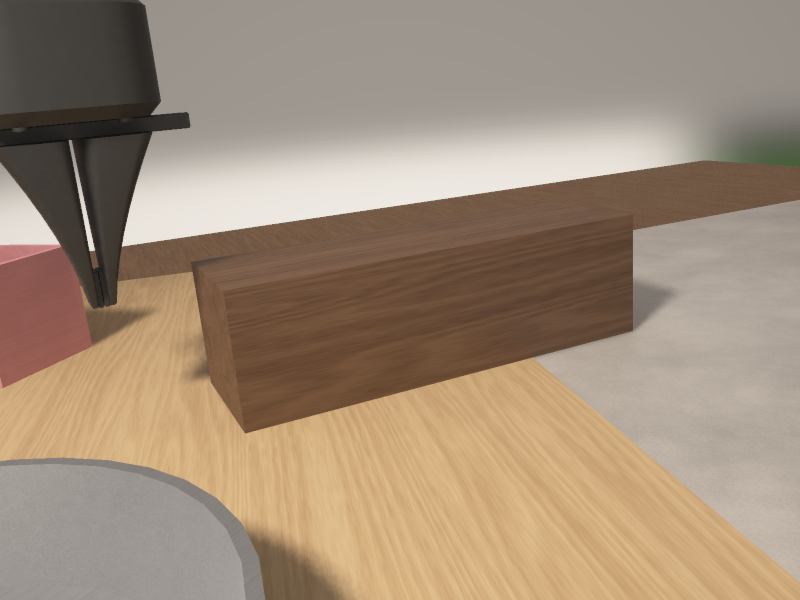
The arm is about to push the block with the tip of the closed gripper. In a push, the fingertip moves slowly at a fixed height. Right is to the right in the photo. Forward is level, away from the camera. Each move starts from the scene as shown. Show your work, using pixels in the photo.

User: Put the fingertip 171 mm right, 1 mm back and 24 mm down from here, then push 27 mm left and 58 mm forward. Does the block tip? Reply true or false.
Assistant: Center of mass: (422, 298)
Path: (539, 327) to (459, 295)
The push is 26 mm up, and the edge of the base is 34 mm past the center of mass.
Tipping takes table friction over about 1.3, and most tables have less.
Answer: false

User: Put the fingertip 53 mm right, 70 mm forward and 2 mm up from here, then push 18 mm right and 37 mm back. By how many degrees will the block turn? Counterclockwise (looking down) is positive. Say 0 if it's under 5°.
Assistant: Center of mass: (422, 298)
Path: (266, 250) to (291, 265)
Looking along the push, its line passes 58 mm right of the center of mass.
Pushing on the right turns it counterclockwise.
Answer: 14
